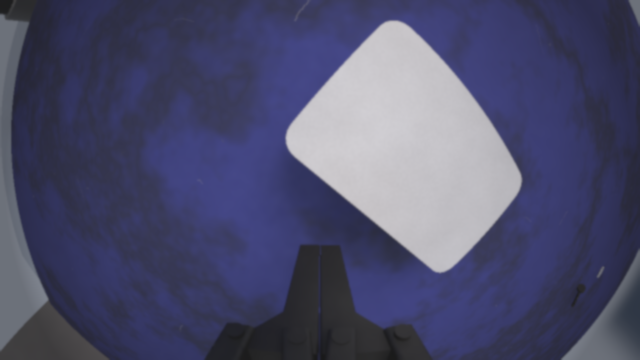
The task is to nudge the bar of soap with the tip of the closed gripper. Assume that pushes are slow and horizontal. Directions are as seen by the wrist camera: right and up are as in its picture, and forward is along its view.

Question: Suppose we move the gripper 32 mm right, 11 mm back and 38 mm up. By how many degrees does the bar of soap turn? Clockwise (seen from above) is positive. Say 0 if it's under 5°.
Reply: 0

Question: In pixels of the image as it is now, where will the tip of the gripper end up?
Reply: (408, 169)
